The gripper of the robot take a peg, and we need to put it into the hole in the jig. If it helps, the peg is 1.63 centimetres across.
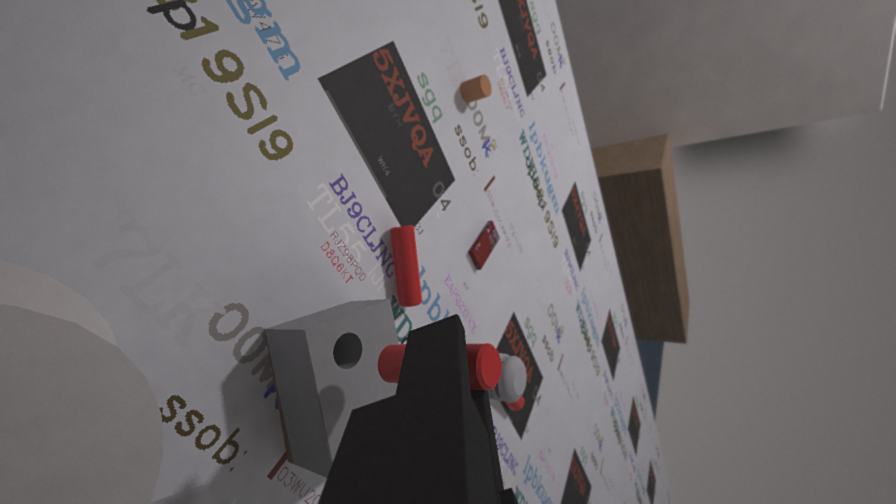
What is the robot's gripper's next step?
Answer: Swing the peg's rear end 2 degrees down in the image, pivoting on its tip. Move the peg 4 mm up in the image and 4 mm toward the camera. Then push it straight in.
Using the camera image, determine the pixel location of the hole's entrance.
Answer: [348, 350]
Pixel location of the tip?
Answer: [389, 363]
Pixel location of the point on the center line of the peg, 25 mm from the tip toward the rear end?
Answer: [432, 364]
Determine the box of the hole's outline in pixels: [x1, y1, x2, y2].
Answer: [333, 332, 362, 369]
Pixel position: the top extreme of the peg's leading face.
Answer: [391, 347]
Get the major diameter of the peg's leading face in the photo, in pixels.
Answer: 32
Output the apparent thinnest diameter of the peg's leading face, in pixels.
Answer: 23
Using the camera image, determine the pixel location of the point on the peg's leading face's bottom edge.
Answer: [388, 379]
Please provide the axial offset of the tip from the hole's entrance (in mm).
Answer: 25
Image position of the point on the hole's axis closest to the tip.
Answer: [384, 353]
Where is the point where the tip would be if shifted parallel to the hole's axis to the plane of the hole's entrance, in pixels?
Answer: [353, 359]
